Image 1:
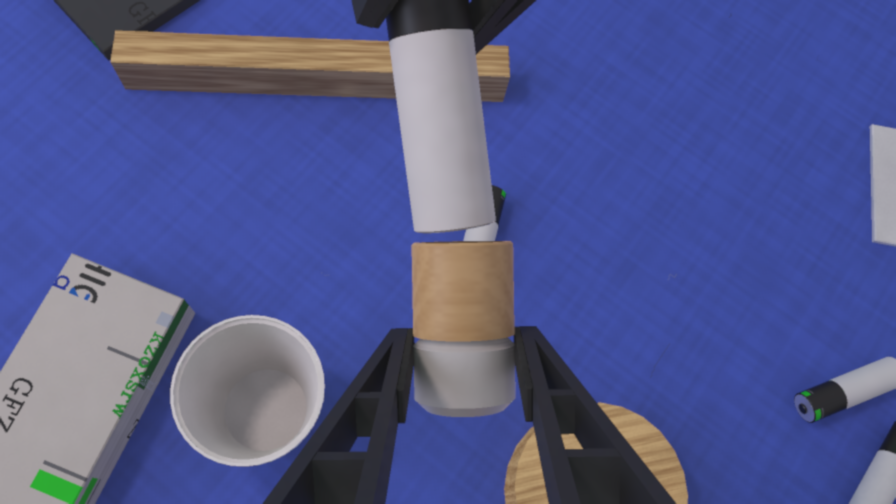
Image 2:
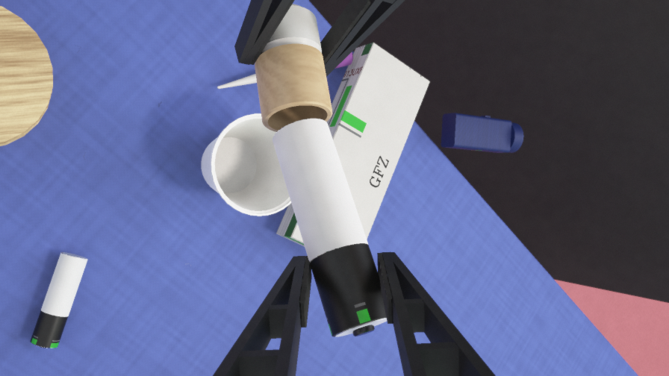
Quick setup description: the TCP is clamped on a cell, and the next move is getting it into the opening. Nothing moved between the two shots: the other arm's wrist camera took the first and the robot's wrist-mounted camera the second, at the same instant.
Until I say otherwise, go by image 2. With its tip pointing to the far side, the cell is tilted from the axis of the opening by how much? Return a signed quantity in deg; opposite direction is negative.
1

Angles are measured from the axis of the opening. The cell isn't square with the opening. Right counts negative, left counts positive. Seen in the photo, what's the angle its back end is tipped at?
-8°

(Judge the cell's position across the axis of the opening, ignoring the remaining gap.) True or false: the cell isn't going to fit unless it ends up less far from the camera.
True

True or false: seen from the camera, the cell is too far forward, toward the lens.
False
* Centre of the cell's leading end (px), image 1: [455, 227]
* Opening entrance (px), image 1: [462, 242]
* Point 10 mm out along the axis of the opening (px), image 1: [461, 183]
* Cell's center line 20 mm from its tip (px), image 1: [440, 111]
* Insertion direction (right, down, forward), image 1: [0.02, 1.00, 0.03]
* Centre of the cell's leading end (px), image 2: [299, 131]
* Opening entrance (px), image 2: [297, 119]
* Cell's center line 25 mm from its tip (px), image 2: [329, 224]
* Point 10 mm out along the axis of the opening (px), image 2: [303, 156]
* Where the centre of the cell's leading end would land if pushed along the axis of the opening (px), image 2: [298, 122]
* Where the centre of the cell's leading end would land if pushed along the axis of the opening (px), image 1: [455, 241]
